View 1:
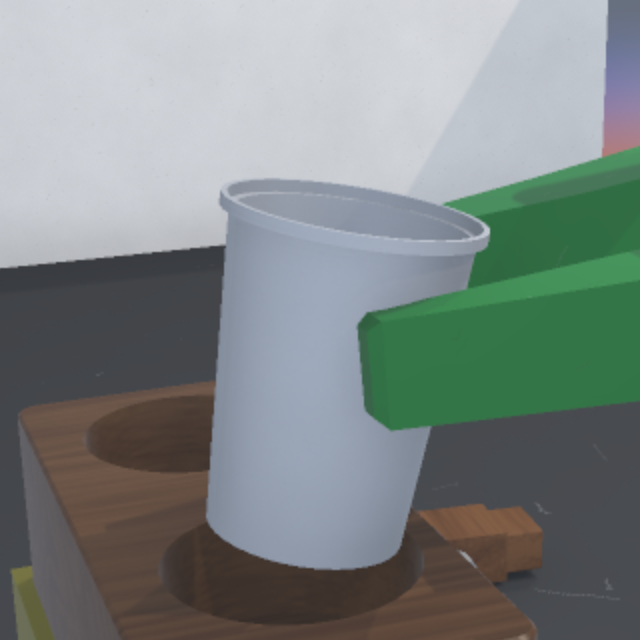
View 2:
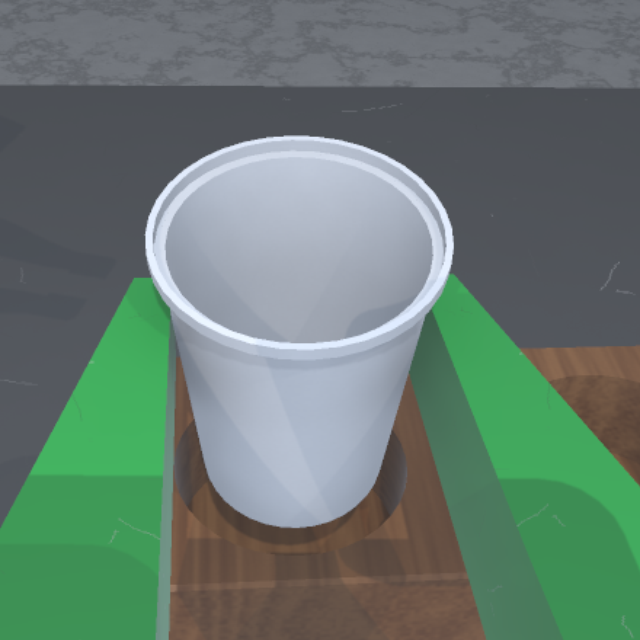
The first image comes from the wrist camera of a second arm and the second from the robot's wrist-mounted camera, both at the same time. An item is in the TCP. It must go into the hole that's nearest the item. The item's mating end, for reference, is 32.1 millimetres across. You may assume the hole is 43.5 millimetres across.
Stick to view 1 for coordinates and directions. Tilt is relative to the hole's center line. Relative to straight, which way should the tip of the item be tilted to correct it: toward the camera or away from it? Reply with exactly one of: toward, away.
away
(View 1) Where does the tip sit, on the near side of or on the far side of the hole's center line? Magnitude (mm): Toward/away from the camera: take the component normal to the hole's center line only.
far side, 0.7 mm
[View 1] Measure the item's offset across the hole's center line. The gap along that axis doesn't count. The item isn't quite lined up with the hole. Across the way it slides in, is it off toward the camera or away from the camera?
away
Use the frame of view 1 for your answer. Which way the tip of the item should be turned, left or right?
It should be turned to the right.
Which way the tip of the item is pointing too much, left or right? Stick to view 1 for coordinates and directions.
It points too much to the left.
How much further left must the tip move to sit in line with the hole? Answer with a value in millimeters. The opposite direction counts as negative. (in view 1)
2.2
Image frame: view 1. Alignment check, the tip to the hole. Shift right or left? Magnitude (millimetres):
left, 2.2 mm
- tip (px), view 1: (303, 525)
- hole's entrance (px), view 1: (291, 560)
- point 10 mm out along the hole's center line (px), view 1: (289, 504)
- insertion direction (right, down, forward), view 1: [0.03, 0.95, 0.31]
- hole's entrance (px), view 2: (290, 461)
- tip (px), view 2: (292, 448)
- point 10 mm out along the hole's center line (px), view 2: (292, 422)
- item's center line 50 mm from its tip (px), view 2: (299, 248)
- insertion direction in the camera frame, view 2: [-0.03, 0.76, 0.65]
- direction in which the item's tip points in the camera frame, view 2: [-0.02, 0.63, 0.78]
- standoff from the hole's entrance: 5.8 mm
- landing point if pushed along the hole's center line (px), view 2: (291, 470)
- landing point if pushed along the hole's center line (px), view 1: (304, 557)
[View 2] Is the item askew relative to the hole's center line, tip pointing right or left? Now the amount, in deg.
right, 1°
